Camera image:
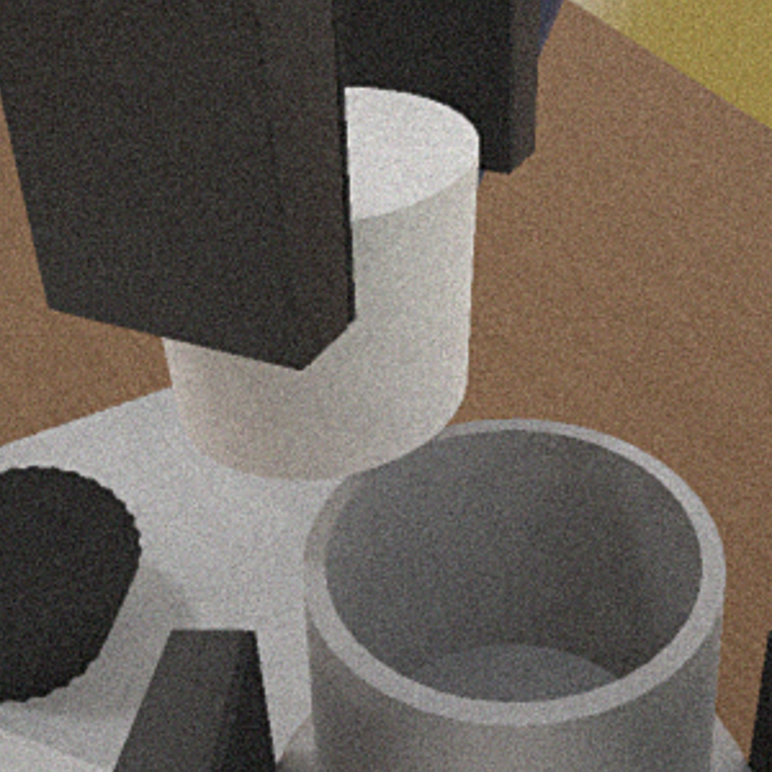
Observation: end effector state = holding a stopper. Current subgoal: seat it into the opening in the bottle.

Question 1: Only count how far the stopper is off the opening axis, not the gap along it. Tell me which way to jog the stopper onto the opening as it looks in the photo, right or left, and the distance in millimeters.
Right, 15.8 millimeters
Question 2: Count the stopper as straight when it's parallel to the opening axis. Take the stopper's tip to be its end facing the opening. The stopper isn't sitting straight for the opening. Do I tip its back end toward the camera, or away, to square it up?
Away
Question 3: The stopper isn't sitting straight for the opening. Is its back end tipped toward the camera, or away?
Toward
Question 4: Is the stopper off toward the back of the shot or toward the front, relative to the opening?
Toward the back
